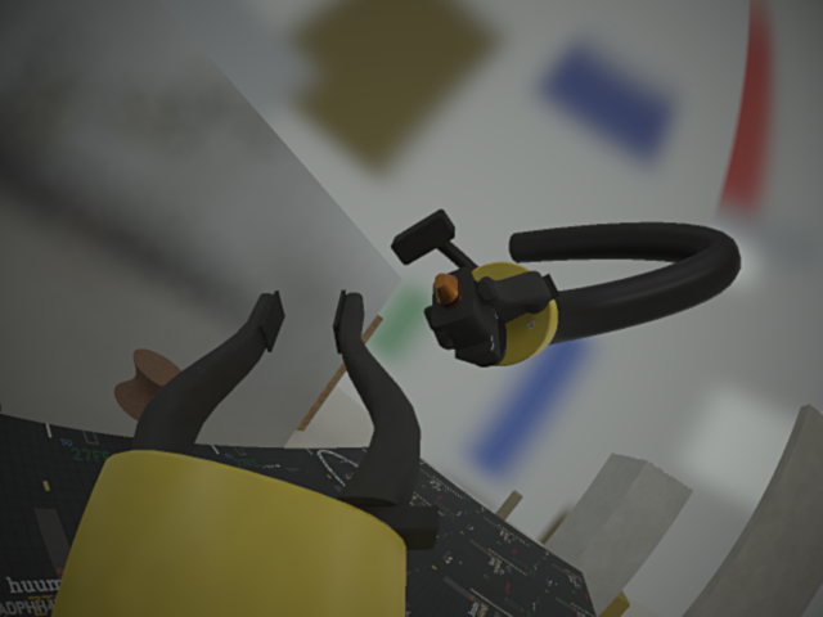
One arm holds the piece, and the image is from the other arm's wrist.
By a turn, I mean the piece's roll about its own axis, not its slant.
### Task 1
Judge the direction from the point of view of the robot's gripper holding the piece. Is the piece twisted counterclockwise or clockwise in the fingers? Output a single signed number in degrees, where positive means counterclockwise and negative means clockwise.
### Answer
+9
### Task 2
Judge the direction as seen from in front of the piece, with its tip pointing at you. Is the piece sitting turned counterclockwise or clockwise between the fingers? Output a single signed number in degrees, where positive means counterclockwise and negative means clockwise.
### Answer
-9
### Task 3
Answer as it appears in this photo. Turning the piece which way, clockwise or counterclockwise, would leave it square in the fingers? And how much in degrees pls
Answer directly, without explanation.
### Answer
Counterclockwise, 9 degrees
